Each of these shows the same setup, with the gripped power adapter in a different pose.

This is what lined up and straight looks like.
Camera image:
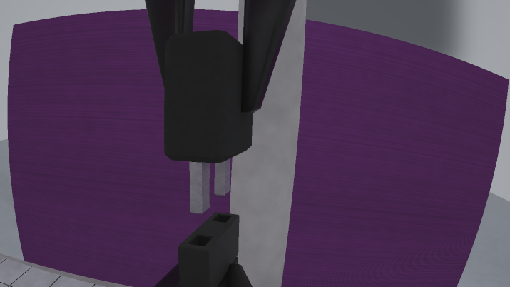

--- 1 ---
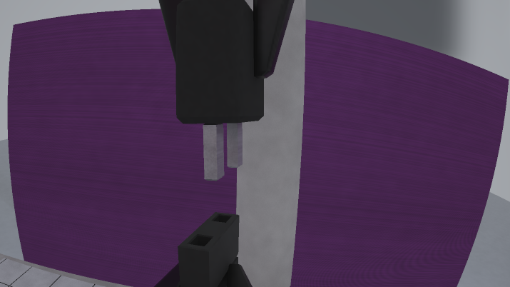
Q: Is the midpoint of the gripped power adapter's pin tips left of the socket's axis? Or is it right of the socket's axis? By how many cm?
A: Right, 0.46 cm

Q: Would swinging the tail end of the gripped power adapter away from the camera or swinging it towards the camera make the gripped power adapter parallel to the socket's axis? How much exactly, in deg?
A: Towards, 1°

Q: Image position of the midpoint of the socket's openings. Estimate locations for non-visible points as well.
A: (212, 228)

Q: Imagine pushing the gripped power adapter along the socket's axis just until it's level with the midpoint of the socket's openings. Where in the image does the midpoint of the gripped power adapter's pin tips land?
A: (225, 230)

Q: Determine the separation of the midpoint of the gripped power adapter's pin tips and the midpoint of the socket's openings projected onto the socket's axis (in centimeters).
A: 2.10 cm

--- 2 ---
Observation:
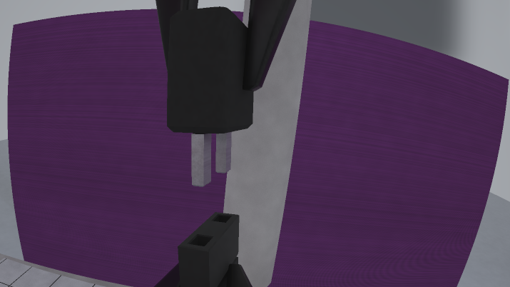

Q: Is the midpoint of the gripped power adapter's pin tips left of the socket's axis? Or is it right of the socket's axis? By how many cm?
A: Right, 0.04 cm

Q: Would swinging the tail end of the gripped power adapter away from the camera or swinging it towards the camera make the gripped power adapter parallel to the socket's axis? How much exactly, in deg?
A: 0°

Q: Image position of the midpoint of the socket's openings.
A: (212, 228)

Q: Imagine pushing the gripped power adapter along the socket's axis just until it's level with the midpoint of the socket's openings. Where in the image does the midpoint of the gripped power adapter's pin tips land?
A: (213, 225)

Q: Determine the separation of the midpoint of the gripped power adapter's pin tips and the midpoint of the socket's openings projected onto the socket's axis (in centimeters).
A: 1.80 cm

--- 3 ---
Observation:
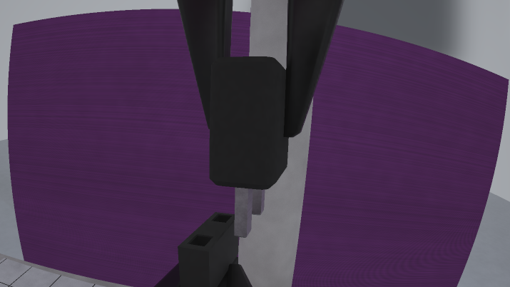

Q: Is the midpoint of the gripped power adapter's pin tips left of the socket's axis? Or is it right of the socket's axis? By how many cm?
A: Right, 1.37 cm

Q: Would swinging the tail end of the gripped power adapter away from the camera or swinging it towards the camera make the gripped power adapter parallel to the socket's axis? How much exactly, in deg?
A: 0°

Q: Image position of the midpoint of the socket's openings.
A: (212, 228)

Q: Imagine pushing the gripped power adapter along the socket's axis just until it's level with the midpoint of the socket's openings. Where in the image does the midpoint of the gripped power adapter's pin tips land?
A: (250, 229)

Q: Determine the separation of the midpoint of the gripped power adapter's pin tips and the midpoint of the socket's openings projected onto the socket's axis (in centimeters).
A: 0.27 cm

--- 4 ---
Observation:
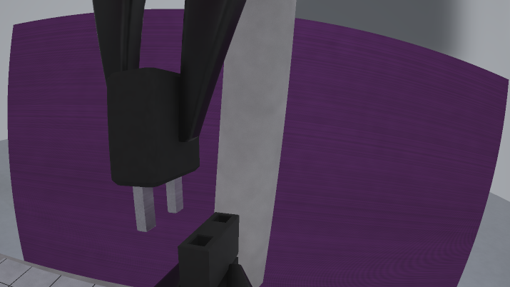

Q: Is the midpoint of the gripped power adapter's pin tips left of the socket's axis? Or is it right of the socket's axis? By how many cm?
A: Left, 1.84 cm

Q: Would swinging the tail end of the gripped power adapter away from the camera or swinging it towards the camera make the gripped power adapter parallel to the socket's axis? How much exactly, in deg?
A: Towards, 1°

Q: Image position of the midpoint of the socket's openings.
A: (212, 228)

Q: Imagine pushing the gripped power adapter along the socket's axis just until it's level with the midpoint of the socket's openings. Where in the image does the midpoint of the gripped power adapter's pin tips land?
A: (162, 220)

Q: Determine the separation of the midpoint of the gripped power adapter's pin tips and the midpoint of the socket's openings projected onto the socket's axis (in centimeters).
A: 0.03 cm

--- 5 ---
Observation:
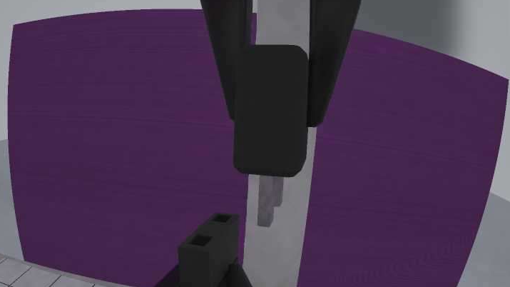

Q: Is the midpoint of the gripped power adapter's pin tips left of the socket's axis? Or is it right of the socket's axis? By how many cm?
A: Right, 2.07 cm

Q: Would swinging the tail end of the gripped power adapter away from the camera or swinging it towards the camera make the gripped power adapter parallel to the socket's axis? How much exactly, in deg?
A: Towards, 1°

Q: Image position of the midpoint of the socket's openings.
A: (212, 228)

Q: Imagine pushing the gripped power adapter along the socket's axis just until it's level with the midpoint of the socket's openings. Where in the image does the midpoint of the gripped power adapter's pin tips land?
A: (270, 230)

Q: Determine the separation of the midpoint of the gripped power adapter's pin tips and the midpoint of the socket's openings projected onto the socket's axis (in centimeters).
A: 0.63 cm

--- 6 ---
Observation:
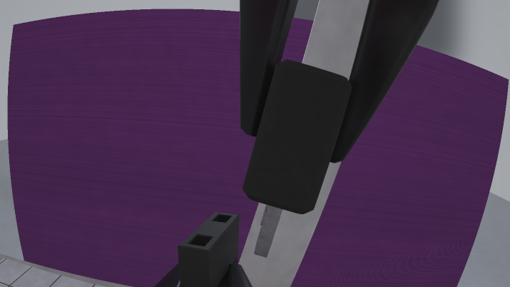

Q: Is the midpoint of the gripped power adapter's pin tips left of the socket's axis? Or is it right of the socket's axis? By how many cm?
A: Right, 1.78 cm

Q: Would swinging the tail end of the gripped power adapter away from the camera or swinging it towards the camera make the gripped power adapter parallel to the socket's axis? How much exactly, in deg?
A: Away, 3°

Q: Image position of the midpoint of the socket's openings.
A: (212, 228)

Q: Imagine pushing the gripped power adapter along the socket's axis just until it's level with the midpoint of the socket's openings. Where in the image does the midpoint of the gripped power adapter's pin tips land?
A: (263, 238)

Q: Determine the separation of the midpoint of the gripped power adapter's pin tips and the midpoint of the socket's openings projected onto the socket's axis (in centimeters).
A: 0.07 cm

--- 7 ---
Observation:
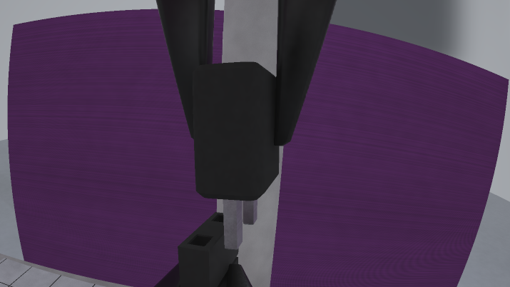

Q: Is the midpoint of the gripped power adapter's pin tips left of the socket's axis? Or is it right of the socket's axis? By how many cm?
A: Right, 1.08 cm

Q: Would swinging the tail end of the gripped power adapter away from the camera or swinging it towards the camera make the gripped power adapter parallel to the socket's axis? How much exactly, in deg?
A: Towards, 1°

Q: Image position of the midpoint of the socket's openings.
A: (212, 228)

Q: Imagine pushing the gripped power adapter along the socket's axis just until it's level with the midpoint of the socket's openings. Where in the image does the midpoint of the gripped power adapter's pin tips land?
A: (242, 233)

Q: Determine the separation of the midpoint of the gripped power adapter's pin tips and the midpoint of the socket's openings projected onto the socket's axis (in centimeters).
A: 0.02 cm
